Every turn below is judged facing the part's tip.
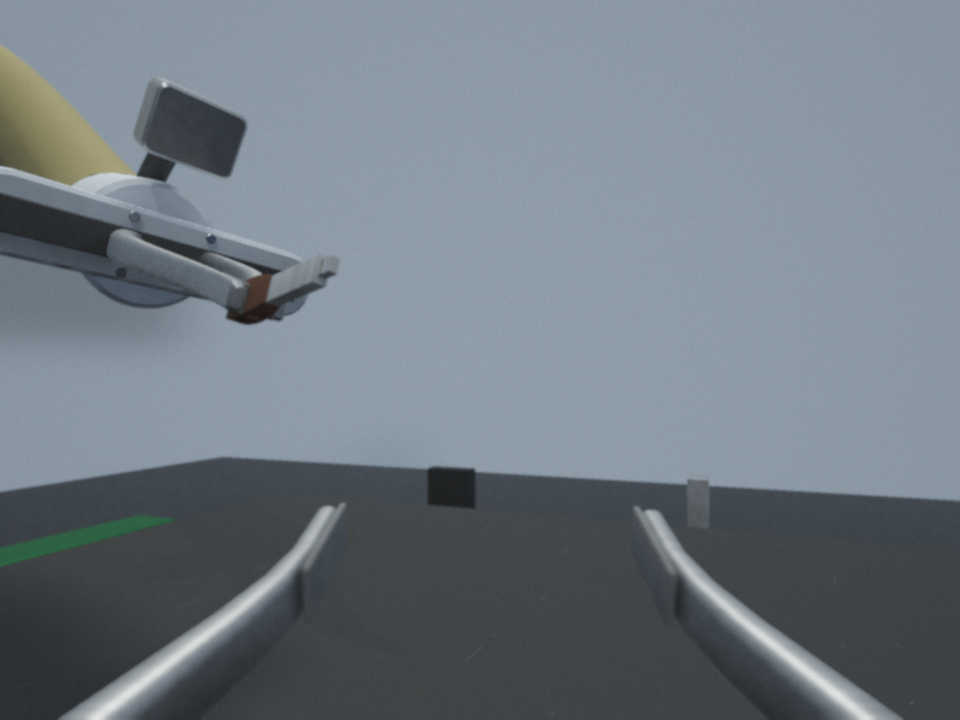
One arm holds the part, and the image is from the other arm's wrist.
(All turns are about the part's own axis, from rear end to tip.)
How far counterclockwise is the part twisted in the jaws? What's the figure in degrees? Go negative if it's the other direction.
-8

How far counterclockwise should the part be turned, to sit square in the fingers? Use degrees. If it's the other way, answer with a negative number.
+8
